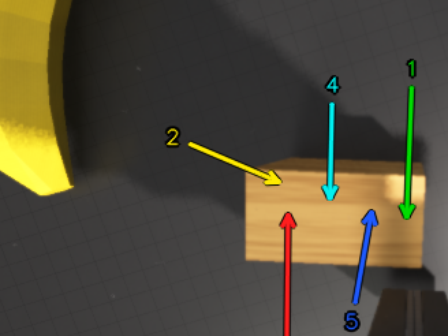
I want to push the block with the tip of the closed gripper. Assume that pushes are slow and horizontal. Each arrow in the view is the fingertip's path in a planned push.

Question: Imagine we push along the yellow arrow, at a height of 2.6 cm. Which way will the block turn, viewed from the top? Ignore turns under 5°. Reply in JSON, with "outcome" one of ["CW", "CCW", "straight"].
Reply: {"outcome": "straight"}
